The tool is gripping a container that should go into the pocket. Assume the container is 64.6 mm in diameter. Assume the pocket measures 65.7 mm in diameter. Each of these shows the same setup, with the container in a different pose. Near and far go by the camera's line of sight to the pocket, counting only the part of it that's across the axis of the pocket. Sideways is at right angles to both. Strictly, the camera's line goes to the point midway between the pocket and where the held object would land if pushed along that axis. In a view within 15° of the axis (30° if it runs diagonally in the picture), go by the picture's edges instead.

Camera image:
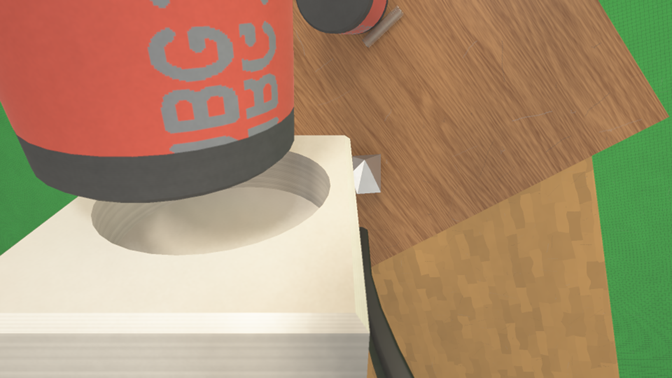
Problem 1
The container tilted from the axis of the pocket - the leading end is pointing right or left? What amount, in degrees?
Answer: Left, 1°
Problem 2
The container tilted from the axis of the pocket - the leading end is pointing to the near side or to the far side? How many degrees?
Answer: Far side, 5°

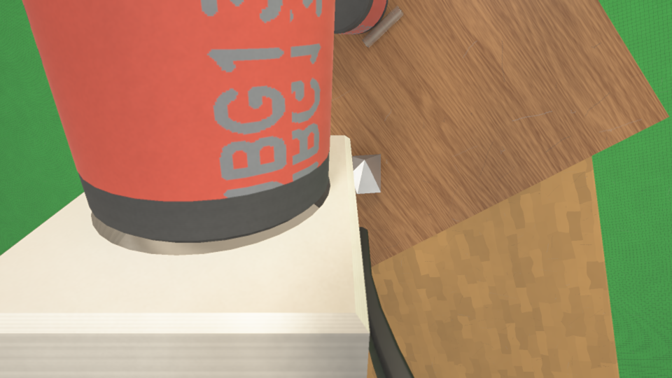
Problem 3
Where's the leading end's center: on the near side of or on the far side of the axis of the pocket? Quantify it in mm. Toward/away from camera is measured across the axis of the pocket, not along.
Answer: 0.0 mm
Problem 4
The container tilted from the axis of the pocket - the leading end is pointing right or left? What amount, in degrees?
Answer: Left, 2°
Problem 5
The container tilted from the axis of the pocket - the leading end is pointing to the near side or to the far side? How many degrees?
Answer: Far side, 1°

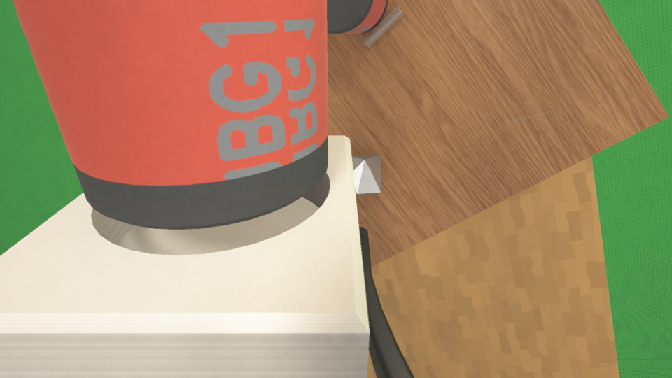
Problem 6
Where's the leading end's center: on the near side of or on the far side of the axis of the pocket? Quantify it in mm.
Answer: 0.0 mm
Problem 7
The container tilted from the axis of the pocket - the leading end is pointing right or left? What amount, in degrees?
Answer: 0°
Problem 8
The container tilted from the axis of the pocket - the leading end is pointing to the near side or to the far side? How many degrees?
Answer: 0°

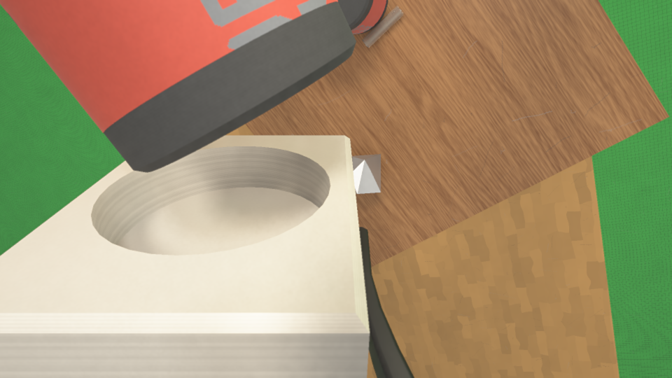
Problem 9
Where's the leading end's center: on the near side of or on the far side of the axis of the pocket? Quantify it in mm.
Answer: Near side, 3.5 mm
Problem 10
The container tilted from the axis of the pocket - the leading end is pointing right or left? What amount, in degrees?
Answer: Right, 25°
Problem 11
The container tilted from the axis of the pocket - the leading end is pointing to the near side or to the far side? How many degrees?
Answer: Near side, 13°

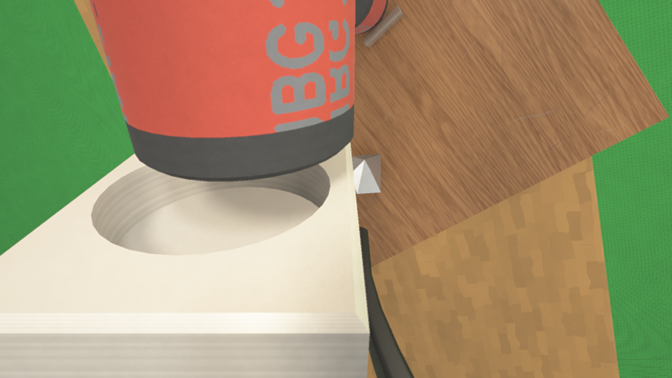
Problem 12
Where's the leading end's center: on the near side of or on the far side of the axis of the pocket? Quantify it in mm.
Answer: Far side, 9.2 mm
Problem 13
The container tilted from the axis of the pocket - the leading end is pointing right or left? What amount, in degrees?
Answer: Right, 1°

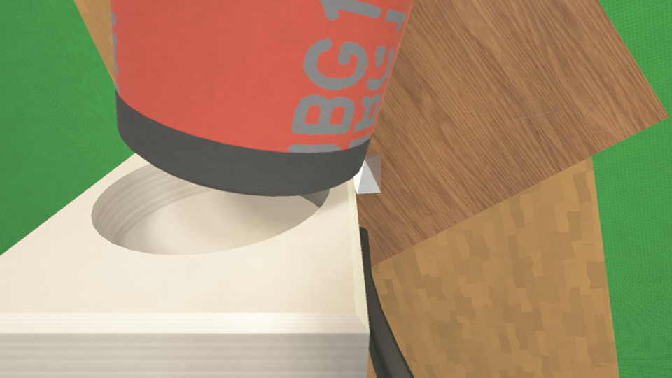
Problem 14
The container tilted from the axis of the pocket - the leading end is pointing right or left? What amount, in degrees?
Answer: Left, 13°
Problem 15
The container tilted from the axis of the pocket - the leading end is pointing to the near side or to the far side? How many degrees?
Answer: Far side, 5°

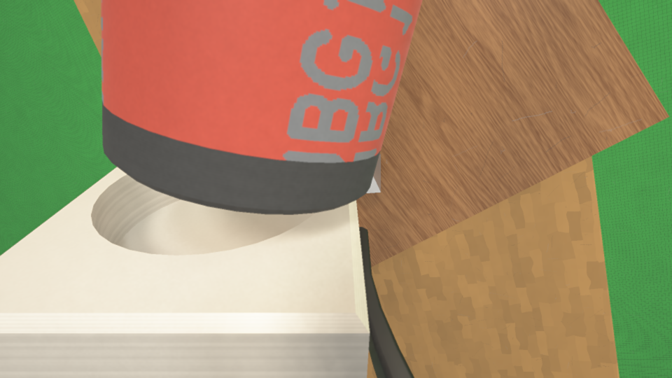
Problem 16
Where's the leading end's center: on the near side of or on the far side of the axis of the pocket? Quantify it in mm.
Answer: Near side, 11.3 mm
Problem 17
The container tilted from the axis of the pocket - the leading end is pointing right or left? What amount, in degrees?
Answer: Left, 14°
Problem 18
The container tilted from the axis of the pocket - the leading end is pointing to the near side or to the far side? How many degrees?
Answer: Near side, 3°

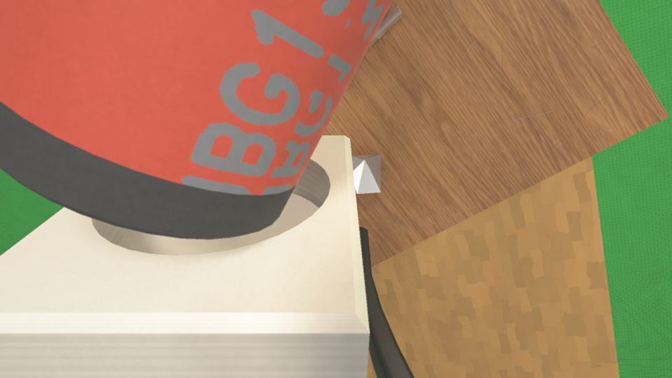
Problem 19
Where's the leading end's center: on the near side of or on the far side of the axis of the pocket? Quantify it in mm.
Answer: Near side, 11.0 mm
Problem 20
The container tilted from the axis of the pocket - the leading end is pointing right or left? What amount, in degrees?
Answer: Left, 29°
